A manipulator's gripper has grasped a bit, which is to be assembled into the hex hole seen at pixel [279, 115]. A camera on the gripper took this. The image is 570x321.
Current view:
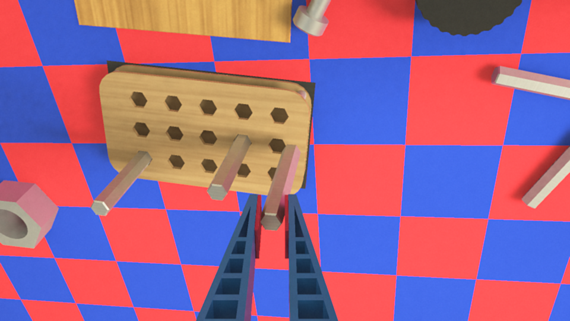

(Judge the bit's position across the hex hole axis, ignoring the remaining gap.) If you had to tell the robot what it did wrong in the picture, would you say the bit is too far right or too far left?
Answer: I'd say it's too far right.
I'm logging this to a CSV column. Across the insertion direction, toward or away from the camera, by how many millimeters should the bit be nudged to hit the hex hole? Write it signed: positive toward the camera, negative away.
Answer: 11.7
